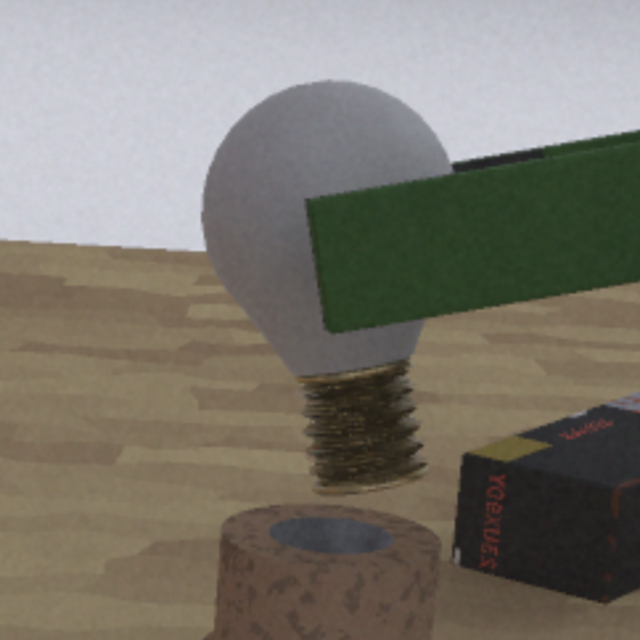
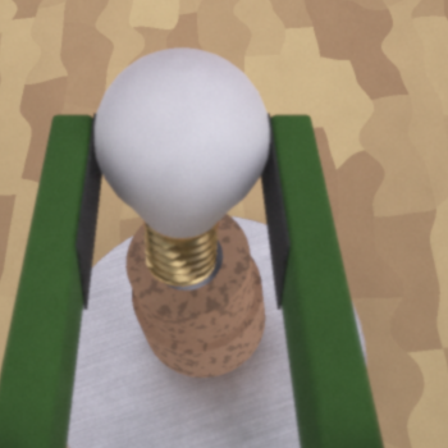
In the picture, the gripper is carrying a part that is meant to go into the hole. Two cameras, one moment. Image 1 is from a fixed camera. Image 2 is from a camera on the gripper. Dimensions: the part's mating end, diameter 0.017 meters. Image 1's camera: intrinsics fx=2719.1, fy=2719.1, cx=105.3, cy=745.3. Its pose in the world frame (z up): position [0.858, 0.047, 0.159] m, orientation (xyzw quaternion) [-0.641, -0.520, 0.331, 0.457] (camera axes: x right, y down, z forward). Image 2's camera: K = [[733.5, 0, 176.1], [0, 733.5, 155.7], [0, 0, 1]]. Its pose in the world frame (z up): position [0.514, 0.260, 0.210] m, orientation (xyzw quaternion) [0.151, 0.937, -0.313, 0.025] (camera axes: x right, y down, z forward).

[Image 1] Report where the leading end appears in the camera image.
(370, 484)

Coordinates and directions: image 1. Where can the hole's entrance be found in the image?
(331, 535)

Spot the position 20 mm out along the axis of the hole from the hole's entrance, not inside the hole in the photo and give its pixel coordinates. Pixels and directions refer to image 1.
(342, 396)

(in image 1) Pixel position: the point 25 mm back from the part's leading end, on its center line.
(343, 306)

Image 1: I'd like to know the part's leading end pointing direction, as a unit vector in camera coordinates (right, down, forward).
[0.17, 0.96, 0.22]

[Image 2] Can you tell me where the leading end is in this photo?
(181, 260)

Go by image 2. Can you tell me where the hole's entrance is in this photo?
(187, 257)

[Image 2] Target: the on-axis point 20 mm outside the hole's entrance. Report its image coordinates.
(175, 215)

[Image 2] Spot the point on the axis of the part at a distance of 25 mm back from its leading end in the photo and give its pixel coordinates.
(181, 182)

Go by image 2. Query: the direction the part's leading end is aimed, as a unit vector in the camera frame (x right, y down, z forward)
[0.00, 0.75, 0.66]

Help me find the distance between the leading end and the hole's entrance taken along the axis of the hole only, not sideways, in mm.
7.9

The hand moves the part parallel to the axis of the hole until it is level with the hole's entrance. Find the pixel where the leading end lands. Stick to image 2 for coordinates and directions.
(185, 275)

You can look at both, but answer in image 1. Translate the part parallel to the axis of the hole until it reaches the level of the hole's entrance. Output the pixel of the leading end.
(365, 538)

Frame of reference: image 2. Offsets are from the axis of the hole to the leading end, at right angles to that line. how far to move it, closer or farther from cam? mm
farther, 4.6 mm

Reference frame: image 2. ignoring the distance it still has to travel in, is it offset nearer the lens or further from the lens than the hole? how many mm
nearer the lens, 4.6 mm

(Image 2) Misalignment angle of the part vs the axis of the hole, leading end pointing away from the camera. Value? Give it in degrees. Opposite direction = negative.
-11

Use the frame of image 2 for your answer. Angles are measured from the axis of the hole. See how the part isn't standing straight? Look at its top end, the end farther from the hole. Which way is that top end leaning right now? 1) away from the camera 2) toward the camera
1

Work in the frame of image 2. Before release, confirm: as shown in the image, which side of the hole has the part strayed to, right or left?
Left

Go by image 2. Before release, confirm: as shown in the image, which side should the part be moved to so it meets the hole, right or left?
Right

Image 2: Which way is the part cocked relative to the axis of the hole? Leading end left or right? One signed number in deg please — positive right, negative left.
-11

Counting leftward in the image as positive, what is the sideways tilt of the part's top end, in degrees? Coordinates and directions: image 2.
-11°
